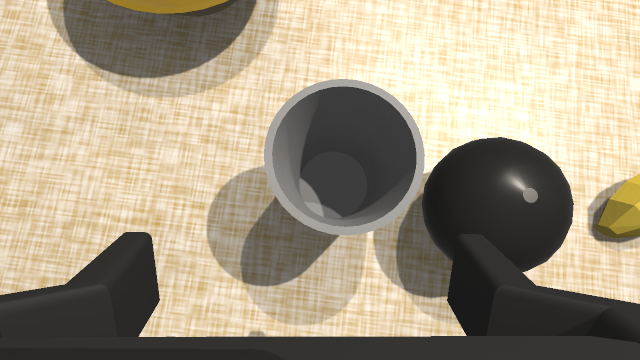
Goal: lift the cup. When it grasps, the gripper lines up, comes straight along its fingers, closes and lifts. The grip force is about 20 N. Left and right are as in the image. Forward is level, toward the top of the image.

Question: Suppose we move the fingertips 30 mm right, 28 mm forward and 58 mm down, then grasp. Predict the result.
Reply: A finger hits the cup on the way in.

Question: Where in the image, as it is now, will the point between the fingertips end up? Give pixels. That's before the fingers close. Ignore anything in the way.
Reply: (376, 199)
